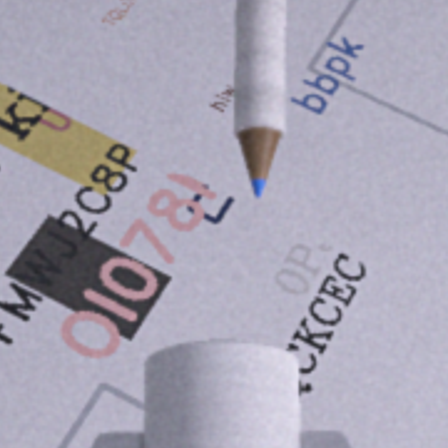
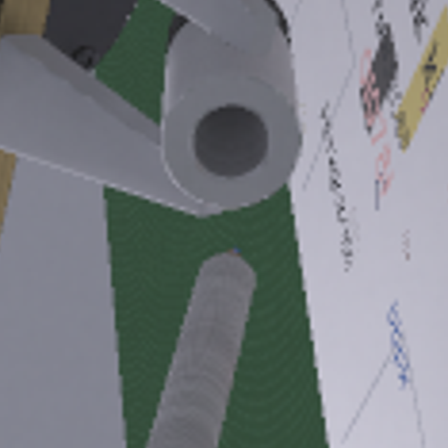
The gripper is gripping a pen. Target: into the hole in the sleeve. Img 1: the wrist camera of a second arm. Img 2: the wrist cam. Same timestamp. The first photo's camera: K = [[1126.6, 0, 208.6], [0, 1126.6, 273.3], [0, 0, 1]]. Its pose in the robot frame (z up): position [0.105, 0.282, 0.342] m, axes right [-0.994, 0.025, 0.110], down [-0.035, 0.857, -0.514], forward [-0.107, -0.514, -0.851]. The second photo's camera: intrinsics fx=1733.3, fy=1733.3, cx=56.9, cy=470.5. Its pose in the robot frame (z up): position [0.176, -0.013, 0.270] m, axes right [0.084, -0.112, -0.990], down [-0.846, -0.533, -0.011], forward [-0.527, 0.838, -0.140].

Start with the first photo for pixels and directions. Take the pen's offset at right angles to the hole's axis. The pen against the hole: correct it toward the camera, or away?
toward the camera
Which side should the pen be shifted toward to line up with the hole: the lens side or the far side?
the lens side
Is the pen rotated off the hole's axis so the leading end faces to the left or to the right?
left
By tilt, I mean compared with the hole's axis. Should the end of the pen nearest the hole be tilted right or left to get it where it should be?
right
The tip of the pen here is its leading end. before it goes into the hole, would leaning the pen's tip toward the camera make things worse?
no
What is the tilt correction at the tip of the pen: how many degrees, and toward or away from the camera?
6.6° toward the camera
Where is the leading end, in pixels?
(258,197)
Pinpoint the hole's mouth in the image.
(221,361)
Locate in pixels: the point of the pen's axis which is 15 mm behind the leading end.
(259,96)
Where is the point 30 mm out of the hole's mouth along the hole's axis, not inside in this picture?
(219,154)
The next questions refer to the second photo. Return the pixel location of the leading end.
(234,250)
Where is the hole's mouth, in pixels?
(230,143)
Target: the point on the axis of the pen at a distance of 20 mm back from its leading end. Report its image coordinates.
(216,317)
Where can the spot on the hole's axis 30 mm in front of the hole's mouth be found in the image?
(233,228)
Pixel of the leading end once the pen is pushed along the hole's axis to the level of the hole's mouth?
(232,180)
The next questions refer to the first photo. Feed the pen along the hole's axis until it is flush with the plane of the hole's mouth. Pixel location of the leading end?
(261,364)
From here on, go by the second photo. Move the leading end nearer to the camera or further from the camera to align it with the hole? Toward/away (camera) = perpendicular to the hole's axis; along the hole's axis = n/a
nearer
